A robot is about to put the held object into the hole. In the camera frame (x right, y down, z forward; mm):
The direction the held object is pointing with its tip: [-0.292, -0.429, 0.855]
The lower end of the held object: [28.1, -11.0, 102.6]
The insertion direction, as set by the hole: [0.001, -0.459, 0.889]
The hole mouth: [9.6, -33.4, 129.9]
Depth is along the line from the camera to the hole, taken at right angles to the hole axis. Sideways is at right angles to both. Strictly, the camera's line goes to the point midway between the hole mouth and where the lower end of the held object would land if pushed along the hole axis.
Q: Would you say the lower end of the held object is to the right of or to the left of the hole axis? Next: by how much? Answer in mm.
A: 12.6 mm right
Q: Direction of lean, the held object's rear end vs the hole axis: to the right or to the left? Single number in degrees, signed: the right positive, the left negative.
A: 15
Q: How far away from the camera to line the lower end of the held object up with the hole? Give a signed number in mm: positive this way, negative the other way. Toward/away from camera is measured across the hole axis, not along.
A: -15.5
